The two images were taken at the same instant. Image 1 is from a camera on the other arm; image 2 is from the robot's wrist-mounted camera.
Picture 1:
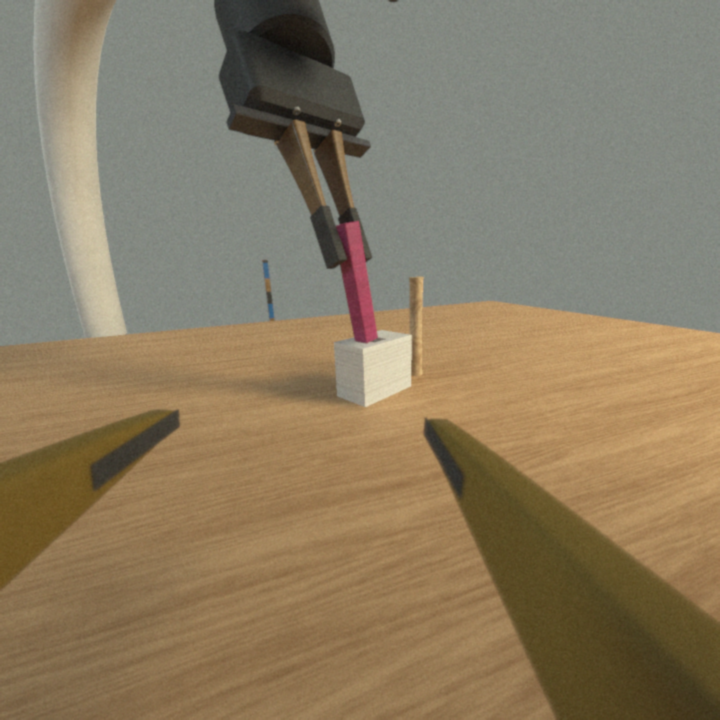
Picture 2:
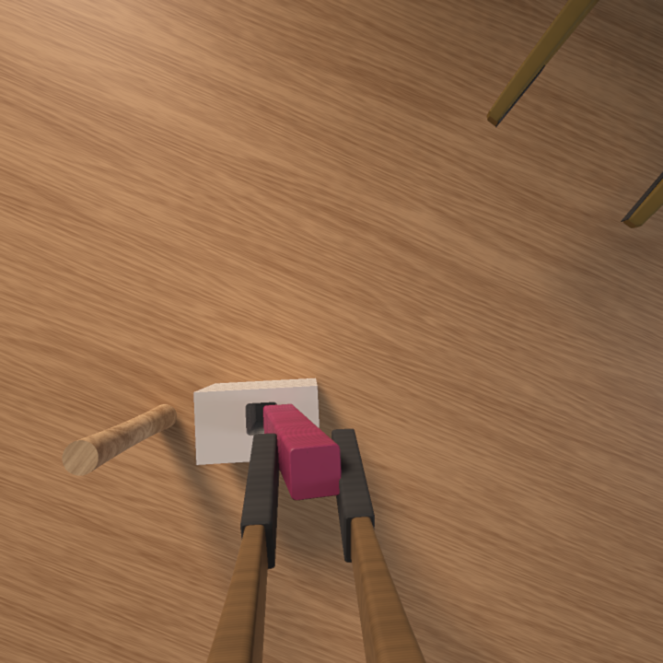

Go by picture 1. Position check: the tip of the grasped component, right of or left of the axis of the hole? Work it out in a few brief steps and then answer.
Leading end at (366, 339), hole at (374, 339)
Gap along the axis ≈ 1.4 mm
Pushed straight in, it lands at (366, 341)
Its miss has a component of 7.7 px left
Scale that way ≈ 1.27 px/mm
Offset = 7.7 / 1.27 = 6.1 mm
Answer: Left
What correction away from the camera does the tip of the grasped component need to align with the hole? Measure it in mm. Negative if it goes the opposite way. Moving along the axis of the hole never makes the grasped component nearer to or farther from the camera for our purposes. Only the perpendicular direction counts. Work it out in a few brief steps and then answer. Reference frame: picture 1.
Leading end at (366, 339), hole at (374, 339)
Gap along the axis ≈ 1.4 mm
Pushed straight in, it lands at (366, 341)
Its miss has a component of 1.5 px closer to the camera
Scale that way ≈ 0.3 px/mm
Offset = 1.5 / 0.3 = 5.0 mm
Answer: +5.0
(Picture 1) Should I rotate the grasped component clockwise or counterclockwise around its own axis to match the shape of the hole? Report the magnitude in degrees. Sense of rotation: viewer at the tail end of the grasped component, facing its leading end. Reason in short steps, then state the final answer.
Across its leading end, its midline runs from (360, 342) to (372, 336)
Matched to the hole, that would run from (360, 342) to (372, 336)
So it's rolled about 0°
Answer: 0°
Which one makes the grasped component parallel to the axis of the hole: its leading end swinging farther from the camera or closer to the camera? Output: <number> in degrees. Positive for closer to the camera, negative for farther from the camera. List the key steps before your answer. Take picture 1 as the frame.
If it were straight, the grasped component would be seen about 77° from end-on
It's seen about 70° from end-on
Its tail end leans 77 - 70 = 7° closer to the camera, so its leading end points farther from the camera
Answer: +7
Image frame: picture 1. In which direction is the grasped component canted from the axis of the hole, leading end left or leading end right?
Right
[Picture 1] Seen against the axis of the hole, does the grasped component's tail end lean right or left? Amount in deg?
8° left
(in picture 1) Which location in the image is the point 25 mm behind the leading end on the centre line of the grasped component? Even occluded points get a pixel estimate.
(360, 308)
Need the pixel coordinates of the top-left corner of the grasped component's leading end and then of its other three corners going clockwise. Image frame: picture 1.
(353, 341), (366, 335), (378, 337), (366, 344)
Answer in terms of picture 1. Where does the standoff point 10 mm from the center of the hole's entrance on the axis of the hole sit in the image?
(373, 327)
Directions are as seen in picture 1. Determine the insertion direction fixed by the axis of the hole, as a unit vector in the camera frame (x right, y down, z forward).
[0.04, 0.96, 0.29]
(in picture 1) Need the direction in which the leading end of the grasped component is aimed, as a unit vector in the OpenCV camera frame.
[0.18, 0.90, 0.40]
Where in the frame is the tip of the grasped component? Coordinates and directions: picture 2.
(279, 419)
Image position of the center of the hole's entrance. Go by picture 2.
(262, 418)
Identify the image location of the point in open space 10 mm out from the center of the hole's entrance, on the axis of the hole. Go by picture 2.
(259, 422)
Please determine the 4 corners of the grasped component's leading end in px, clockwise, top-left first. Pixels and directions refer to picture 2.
(263, 405), (293, 403), (294, 433), (264, 436)
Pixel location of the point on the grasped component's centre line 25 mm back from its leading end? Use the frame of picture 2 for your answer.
(286, 430)
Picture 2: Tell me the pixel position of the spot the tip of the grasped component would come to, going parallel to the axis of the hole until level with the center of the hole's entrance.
(279, 419)
